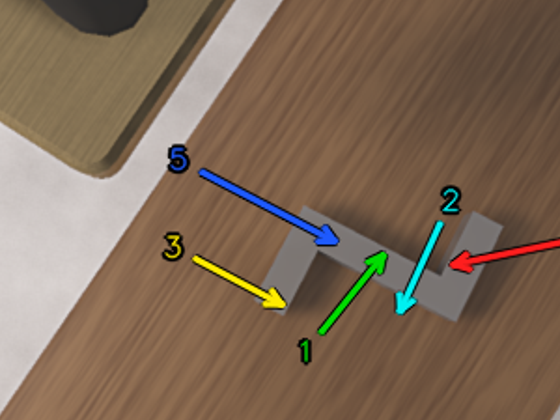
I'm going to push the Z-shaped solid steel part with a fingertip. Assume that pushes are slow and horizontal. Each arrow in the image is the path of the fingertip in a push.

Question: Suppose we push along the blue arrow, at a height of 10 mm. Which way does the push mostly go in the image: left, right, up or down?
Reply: right

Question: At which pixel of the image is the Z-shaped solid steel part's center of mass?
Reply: (376, 263)

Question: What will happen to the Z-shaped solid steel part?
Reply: It slides along with almost no turn.
